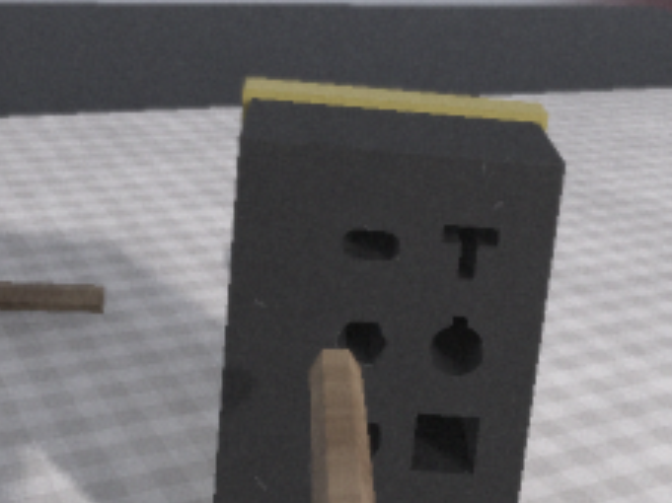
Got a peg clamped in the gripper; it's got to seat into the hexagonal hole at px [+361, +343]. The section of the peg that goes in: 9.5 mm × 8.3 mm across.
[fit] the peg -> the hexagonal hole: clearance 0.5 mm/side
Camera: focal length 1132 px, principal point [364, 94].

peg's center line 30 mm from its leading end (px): [341, 468]
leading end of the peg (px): [335, 368]

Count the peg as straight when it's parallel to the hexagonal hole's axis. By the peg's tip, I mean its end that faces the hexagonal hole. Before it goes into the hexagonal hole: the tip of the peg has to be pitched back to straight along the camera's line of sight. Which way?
Away from the lens

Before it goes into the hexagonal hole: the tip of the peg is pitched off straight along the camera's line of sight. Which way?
Toward the lens
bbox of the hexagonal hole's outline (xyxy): [336, 321, 385, 364]

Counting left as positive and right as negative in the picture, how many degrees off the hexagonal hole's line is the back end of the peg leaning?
-2°

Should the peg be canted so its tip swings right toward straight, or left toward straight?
Right
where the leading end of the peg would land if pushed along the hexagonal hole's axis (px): [336, 315]
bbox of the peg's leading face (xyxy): [311, 349, 359, 388]

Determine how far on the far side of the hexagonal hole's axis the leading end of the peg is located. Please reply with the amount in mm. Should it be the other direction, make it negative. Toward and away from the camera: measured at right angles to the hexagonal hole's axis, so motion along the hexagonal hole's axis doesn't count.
-6.2

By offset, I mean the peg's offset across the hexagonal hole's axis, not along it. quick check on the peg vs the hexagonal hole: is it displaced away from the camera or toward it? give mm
toward the camera, 6.2 mm
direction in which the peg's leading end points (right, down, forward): [-0.06, -0.31, 0.95]
